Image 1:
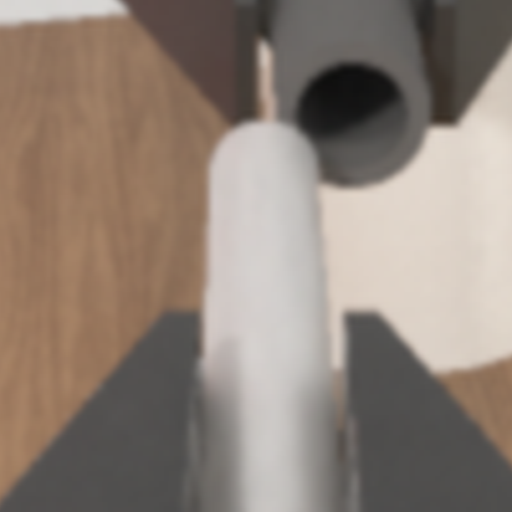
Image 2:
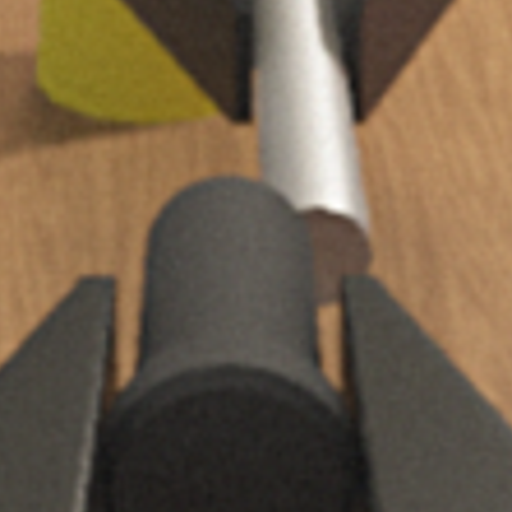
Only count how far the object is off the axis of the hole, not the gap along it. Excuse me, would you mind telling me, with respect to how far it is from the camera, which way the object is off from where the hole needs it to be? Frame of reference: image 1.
Too far from the camera

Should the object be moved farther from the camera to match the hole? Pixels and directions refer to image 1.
No

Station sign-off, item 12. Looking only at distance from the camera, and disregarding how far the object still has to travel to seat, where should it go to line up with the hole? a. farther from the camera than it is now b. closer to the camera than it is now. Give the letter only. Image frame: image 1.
b

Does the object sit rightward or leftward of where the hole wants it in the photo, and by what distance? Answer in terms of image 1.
Leftward, 6.5 mm

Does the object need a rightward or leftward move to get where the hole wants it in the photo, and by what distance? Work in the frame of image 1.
Rightward, 6.5 mm
